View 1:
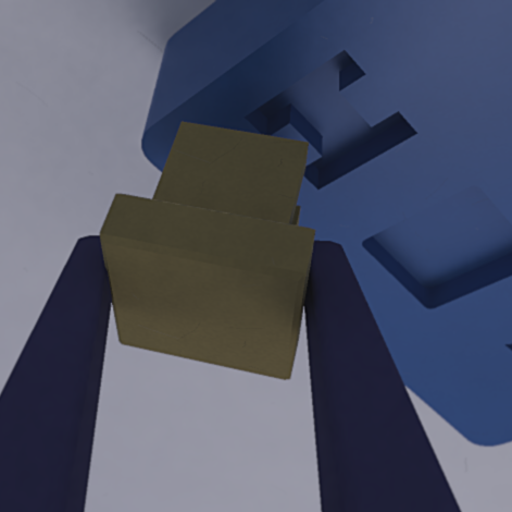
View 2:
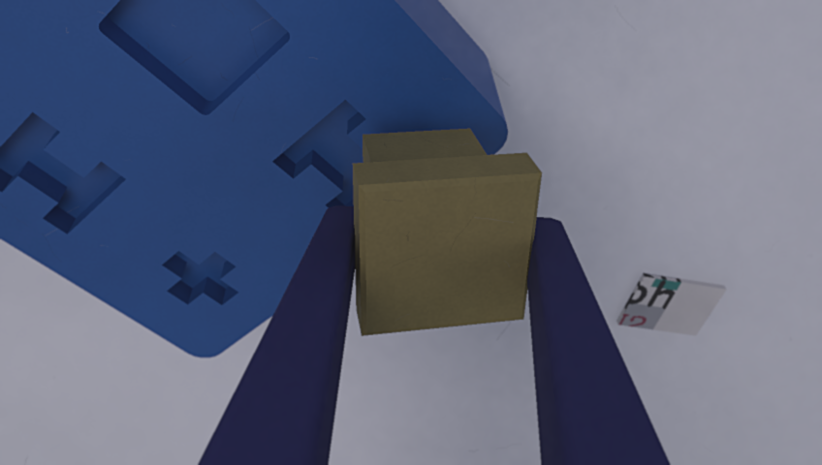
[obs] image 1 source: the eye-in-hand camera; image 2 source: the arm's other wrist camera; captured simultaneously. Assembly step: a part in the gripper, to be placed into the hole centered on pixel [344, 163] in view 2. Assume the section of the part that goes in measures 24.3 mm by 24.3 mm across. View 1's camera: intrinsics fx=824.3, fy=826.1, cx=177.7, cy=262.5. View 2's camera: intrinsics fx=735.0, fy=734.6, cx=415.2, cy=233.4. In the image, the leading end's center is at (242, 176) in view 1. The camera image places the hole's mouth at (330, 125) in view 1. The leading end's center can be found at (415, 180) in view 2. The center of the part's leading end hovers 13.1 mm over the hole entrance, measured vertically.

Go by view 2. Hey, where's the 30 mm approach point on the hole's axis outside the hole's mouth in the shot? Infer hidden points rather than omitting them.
(340, 239)

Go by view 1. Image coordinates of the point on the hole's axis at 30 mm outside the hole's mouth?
(329, 227)

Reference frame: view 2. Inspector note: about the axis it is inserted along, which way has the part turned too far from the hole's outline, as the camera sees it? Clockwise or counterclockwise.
clockwise

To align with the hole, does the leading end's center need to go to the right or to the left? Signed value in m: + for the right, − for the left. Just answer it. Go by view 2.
-0.0168

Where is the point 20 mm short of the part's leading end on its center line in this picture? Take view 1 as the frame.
(219, 254)

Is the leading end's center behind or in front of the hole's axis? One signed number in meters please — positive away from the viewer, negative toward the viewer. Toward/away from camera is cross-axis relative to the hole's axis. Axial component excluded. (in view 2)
-0.0038

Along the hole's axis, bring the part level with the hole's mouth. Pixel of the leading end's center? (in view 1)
(247, 135)

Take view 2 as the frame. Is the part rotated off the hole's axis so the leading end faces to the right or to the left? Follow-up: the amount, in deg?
8° left

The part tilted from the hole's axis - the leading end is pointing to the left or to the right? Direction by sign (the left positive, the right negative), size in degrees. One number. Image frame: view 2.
8

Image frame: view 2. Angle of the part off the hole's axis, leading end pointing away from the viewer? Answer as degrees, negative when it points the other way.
7

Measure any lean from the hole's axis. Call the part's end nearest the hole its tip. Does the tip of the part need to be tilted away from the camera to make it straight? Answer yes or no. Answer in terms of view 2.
no

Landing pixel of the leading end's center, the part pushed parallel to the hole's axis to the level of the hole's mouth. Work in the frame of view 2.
(413, 150)

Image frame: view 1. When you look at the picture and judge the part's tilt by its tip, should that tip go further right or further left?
The tip should go further left.

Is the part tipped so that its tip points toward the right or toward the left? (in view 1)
Its tip points toward the right.

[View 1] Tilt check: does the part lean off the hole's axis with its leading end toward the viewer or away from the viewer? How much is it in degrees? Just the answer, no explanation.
7° toward
